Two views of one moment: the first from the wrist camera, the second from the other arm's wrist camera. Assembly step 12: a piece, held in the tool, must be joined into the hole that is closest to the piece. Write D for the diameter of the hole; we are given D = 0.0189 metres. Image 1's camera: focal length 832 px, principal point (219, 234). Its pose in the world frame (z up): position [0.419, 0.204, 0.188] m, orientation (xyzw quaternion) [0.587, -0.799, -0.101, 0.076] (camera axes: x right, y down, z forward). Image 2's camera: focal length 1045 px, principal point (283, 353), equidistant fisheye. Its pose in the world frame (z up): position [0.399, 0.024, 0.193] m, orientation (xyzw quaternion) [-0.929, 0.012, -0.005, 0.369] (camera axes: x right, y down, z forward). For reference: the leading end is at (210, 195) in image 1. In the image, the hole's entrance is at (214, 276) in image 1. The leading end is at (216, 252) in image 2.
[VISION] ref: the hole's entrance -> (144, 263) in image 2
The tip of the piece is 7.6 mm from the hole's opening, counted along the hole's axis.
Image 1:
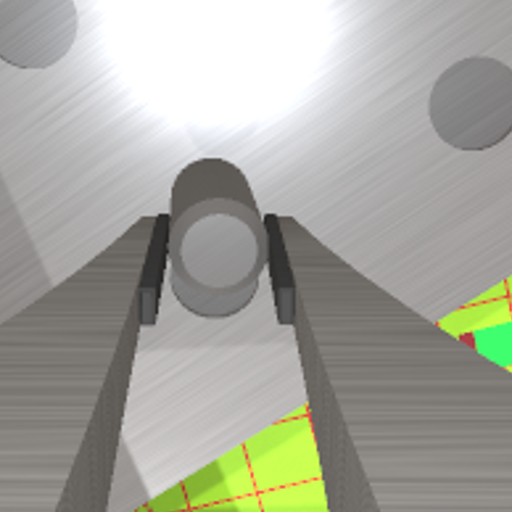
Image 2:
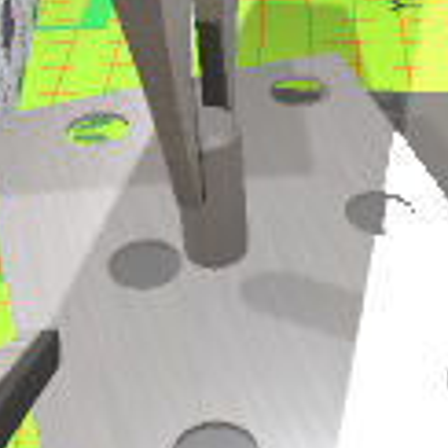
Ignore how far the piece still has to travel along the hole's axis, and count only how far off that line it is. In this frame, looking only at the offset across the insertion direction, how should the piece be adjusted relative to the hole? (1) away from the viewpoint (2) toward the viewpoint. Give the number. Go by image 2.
1
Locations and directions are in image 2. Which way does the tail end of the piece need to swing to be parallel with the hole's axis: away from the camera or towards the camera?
Away
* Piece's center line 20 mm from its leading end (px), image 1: (214, 220)
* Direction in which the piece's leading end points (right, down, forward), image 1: [-0.04, -0.26, 0.96]
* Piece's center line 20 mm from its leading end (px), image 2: (211, 188)
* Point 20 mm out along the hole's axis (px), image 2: (137, 201)
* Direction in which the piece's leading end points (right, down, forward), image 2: [0.02, 0.66, 0.75]
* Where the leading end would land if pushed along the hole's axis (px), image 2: (218, 275)
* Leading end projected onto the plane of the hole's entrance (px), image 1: (211, 187)
